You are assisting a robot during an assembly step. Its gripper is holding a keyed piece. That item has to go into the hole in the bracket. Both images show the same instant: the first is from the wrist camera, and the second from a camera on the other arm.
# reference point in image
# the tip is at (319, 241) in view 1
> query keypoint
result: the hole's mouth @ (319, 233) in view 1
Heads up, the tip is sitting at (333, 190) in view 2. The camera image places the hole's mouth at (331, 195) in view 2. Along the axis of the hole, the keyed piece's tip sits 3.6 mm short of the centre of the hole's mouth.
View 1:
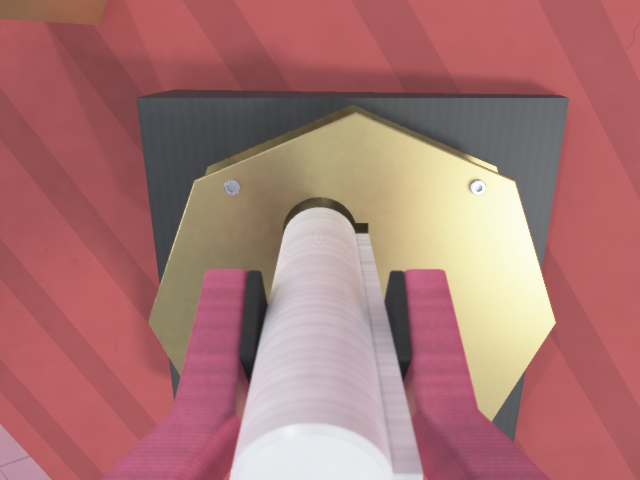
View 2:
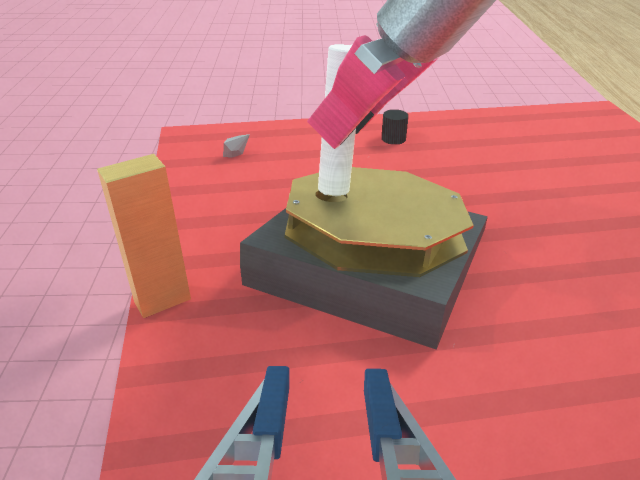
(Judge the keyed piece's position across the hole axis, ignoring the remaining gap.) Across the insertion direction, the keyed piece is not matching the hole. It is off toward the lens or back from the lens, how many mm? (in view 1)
Back from the lens, 1 mm.
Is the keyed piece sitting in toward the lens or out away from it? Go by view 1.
out
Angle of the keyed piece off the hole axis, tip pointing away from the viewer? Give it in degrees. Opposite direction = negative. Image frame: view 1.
0
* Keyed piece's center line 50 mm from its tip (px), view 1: (316, 342)
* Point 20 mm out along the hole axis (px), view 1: (318, 261)
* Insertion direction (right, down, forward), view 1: [0.00, -0.36, 0.93]
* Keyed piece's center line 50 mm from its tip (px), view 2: (340, 109)
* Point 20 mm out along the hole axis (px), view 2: (334, 164)
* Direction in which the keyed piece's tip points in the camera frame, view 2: [-0.08, 0.87, 0.48]
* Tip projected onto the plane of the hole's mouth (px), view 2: (333, 195)
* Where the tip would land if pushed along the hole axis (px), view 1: (319, 236)
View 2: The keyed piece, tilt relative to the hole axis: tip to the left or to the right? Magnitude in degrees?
0°
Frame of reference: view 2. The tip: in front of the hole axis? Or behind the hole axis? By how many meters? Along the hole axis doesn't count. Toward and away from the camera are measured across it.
0.000 m
